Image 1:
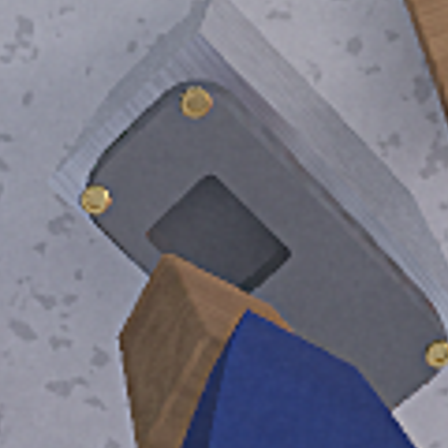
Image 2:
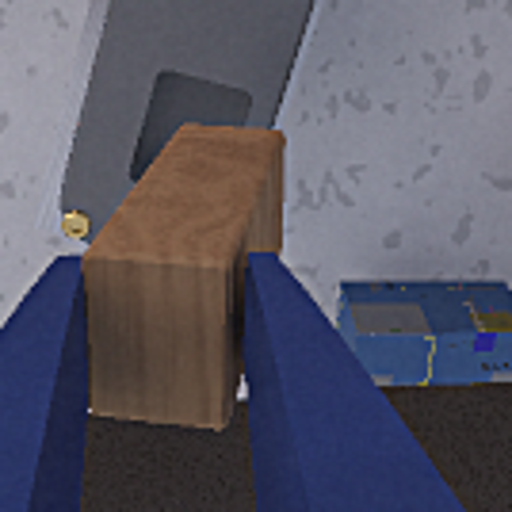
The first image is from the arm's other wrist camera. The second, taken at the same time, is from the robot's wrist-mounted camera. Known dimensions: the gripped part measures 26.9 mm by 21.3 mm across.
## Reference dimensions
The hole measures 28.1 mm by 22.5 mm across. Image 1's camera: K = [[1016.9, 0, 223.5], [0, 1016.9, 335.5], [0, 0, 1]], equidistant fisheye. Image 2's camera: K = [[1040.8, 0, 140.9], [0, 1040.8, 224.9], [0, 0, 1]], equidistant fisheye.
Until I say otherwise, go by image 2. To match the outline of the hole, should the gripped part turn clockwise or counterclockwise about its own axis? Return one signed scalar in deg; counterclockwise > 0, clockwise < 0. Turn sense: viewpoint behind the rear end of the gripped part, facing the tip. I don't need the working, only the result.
-16
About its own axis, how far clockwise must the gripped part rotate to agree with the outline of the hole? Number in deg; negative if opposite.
16
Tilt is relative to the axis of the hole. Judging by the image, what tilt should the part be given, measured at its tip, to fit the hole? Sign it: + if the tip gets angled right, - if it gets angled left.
-12°
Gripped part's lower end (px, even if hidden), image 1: (196, 324)
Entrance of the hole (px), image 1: (218, 244)
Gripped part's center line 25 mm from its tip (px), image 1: (212, 357)
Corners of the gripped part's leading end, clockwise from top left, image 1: (165, 255), (272, 310), (226, 390), (120, 338)
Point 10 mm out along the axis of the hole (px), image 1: (217, 259)
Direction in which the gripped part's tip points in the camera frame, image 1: [-0.14, -0.25, 0.96]
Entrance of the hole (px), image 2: (190, 137)
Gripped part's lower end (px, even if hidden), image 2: (231, 190)
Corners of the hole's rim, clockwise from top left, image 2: (159, 67), (255, 93), (219, 204), (126, 180)
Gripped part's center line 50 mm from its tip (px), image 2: (180, 293)
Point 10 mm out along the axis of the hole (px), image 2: (191, 152)
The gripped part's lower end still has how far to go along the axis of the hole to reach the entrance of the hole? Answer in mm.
Unclear from this far: roughly 20 to 45 mm. A closer look would help.
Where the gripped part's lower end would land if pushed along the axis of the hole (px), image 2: (221, 137)
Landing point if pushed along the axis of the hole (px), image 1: (203, 269)
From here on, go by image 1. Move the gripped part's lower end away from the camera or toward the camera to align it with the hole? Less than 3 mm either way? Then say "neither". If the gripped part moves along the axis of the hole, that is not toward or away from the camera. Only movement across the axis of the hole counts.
Toward
